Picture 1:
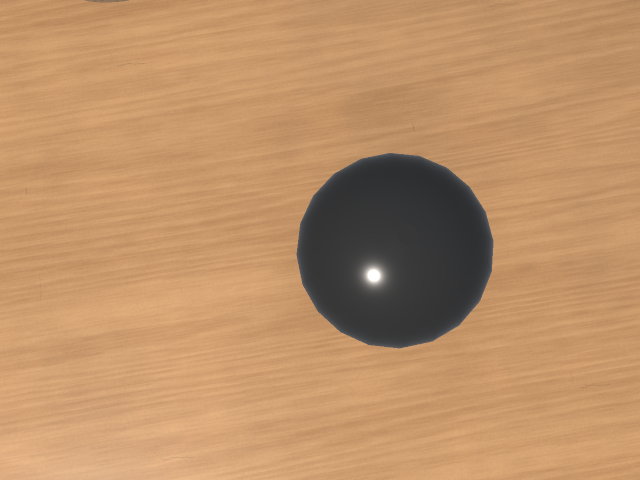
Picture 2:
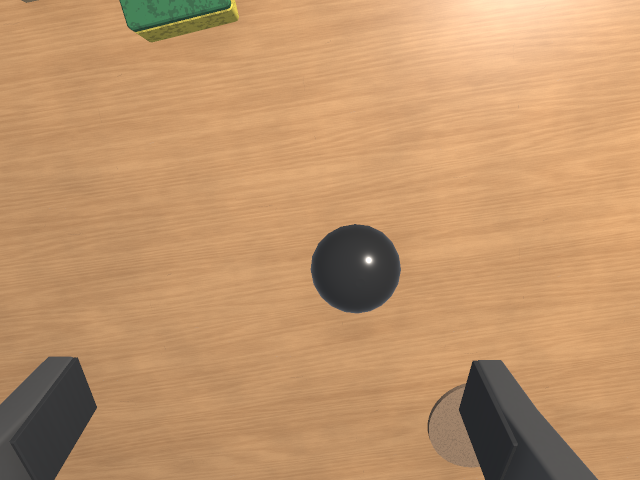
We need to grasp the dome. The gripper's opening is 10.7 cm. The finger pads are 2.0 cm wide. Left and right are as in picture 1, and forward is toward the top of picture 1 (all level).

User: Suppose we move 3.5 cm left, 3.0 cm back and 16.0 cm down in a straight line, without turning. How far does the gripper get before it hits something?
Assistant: All the way
